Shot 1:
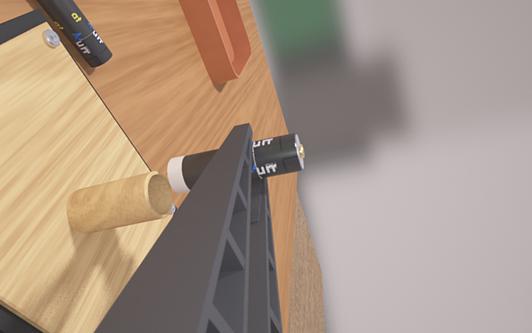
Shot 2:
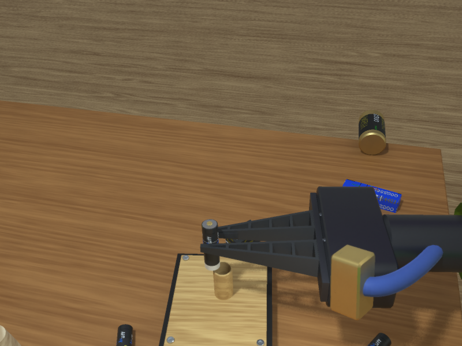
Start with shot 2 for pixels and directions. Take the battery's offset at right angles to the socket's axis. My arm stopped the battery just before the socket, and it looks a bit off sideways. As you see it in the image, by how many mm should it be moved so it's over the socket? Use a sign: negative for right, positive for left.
-9.2 mm
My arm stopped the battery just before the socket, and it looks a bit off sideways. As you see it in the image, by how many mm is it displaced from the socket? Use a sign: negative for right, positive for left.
+9.2 mm
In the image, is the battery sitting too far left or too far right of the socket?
Left
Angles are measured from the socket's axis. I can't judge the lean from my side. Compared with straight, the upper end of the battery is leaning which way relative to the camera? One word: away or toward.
away
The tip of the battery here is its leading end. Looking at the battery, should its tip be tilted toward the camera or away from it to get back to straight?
away
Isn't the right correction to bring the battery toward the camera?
Yes
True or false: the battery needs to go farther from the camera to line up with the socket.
False
